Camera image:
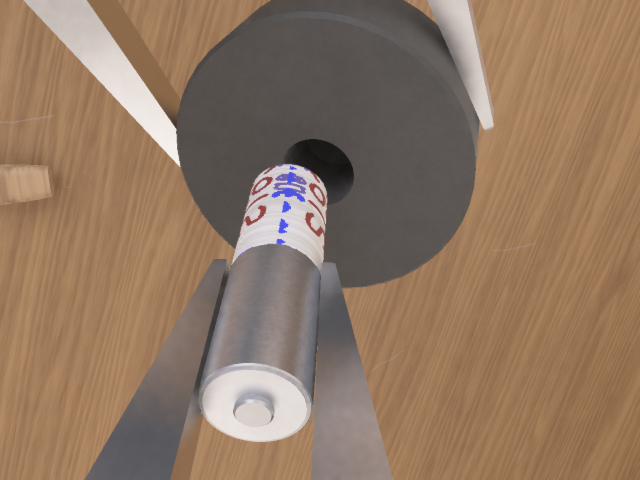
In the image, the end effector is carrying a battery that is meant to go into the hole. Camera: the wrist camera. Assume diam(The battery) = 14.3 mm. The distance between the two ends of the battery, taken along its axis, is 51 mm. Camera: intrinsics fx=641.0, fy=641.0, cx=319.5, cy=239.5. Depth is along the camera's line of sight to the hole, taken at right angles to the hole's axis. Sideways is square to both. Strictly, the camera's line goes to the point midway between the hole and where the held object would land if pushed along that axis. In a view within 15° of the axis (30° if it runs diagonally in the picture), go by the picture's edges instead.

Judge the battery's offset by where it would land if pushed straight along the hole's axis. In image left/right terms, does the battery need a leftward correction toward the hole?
No

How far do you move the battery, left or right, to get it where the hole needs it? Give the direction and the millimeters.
3 mm right

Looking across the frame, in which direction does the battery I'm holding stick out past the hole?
To the left.

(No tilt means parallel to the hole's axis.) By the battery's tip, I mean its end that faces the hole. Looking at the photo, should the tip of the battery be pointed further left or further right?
It should be pointed further right.

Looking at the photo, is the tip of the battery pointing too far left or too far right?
It's pointing too far left.

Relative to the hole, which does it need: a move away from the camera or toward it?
toward

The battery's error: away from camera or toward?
Away from the camera.
